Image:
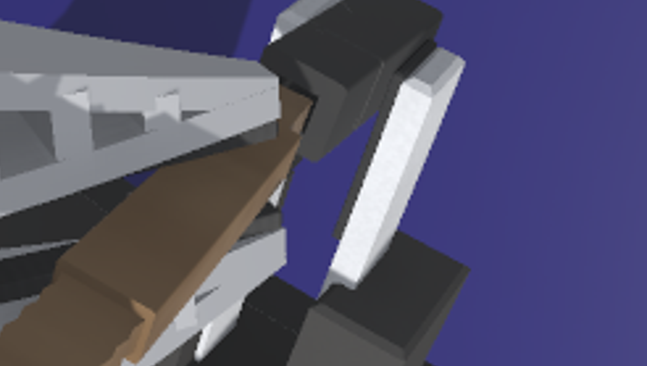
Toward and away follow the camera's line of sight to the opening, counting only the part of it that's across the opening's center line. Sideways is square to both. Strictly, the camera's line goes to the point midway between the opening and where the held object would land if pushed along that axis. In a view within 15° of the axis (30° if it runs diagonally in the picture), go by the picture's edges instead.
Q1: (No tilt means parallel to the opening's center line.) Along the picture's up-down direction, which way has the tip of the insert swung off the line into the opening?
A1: Upward
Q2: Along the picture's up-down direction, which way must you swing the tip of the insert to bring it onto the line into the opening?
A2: Downward
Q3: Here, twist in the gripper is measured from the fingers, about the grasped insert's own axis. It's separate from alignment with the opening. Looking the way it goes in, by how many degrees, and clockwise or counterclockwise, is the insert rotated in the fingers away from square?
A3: It's rotated 20° clockwise away from square.
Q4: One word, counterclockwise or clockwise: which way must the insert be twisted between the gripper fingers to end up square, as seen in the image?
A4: counterclockwise
